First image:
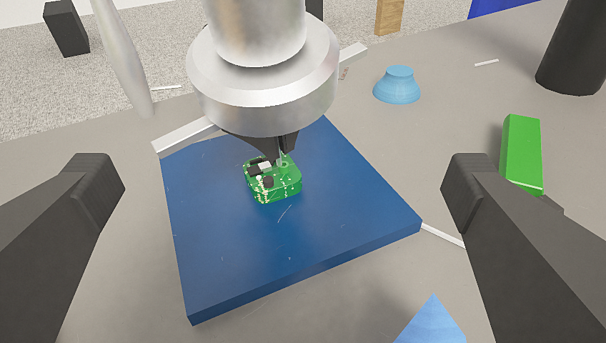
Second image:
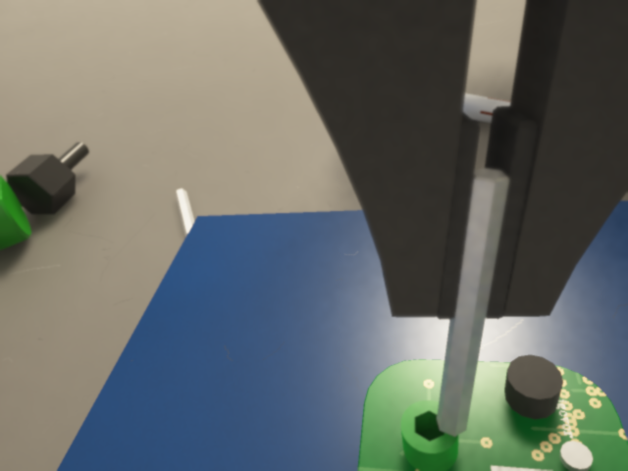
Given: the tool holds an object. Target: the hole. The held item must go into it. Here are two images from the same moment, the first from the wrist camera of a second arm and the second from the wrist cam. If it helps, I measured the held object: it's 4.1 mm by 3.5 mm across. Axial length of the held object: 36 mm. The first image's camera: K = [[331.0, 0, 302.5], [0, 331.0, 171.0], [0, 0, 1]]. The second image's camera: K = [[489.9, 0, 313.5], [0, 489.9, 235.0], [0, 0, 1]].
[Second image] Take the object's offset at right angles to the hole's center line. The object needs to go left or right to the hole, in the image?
Left

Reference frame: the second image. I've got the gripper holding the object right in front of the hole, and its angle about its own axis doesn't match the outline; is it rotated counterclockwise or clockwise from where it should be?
It's rotated 10° counterclockwise from where it should be.

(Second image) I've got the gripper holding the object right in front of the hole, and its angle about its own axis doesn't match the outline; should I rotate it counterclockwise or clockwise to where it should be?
Rotate it 10° clockwise.

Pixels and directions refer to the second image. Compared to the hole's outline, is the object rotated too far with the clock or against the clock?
against

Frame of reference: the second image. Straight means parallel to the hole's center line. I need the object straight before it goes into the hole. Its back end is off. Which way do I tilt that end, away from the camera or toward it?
Toward the camera.

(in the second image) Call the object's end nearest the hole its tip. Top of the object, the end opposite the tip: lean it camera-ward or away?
Camera-ward

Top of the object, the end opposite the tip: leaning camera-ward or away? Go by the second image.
Away

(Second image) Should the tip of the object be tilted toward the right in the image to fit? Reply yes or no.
yes
